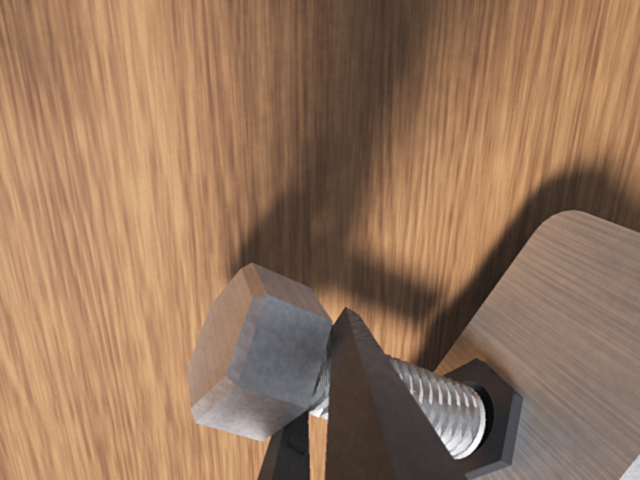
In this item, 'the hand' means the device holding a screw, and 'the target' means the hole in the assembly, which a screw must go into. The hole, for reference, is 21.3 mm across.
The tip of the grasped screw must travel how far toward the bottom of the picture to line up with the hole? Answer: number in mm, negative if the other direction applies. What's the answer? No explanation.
-2

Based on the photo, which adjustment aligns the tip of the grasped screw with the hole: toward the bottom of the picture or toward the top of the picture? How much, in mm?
2 mm up

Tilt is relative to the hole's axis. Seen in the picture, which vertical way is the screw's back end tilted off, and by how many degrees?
Down, 2.3°

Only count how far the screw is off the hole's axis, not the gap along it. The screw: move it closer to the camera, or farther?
Farther

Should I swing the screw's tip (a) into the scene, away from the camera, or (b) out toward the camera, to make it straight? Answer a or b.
a

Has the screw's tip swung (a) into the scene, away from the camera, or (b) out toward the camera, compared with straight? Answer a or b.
b
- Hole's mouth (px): [463, 416]
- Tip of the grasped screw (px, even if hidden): [458, 421]
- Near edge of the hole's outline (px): [491, 428]
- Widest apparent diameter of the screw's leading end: 68 px
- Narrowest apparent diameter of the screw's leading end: 49 px
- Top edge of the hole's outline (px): [474, 381]
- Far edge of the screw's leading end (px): [437, 412]
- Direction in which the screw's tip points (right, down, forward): [0.83, 0.40, 0.40]
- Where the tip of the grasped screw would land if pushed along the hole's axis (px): [478, 430]
